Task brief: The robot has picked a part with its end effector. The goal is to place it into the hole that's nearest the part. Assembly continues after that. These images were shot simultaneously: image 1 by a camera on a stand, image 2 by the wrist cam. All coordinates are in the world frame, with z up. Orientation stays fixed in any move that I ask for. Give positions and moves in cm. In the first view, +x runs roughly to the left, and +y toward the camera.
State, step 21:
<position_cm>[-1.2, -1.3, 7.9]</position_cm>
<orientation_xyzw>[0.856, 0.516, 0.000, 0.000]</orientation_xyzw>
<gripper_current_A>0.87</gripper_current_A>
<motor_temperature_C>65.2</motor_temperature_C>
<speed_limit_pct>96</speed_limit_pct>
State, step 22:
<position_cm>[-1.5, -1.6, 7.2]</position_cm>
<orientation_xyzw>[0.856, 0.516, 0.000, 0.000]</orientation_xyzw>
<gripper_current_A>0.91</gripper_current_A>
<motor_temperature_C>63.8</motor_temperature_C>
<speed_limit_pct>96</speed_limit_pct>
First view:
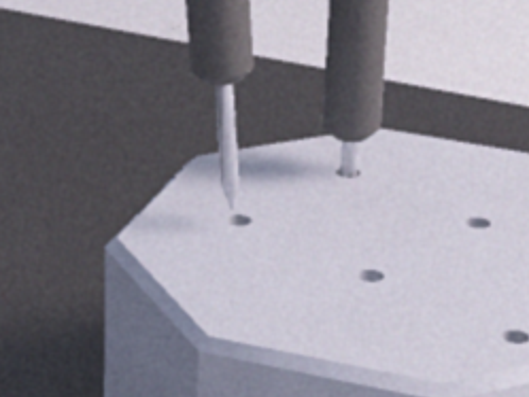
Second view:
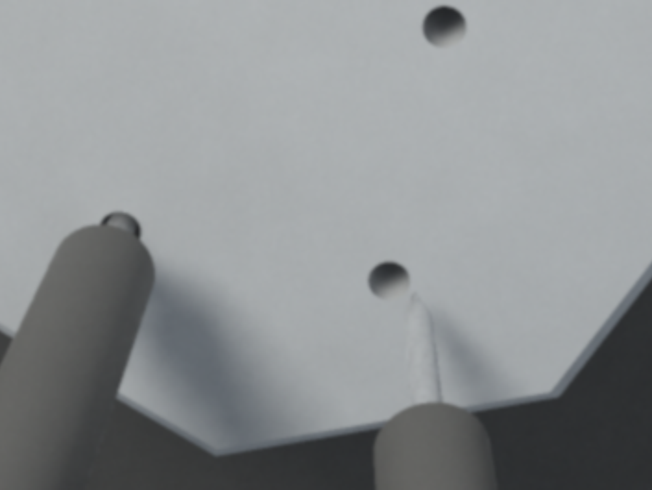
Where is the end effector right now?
[-1.5, -1.6, 7.2]

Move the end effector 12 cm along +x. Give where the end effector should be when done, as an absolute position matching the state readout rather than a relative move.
[10.5, -1.6, 7.2]

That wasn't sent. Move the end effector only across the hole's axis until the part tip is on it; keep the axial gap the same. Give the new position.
[-1.6, -1.8, 7.2]

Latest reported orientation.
[0.856, 0.516, 0.000, 0.000]
